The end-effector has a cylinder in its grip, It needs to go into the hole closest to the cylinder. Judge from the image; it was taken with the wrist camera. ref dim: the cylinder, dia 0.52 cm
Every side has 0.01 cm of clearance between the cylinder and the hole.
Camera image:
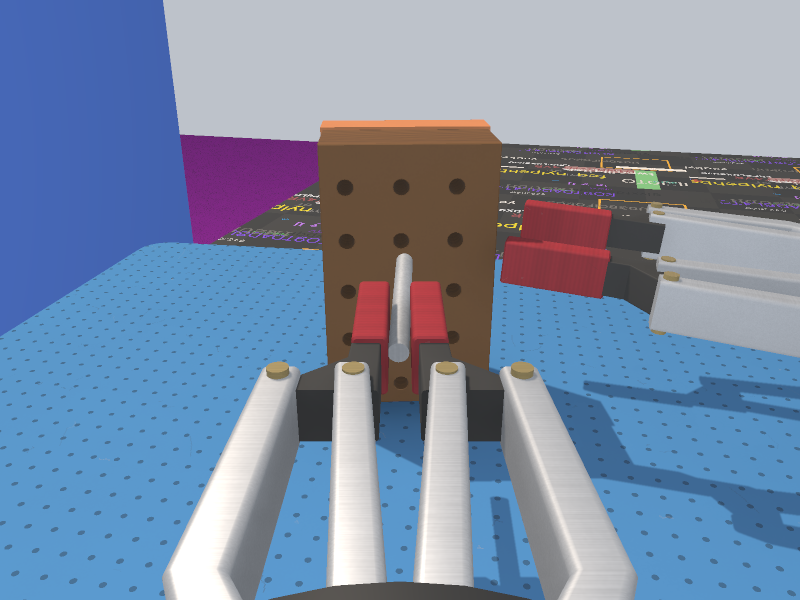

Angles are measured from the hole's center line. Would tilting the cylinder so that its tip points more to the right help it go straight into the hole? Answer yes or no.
no
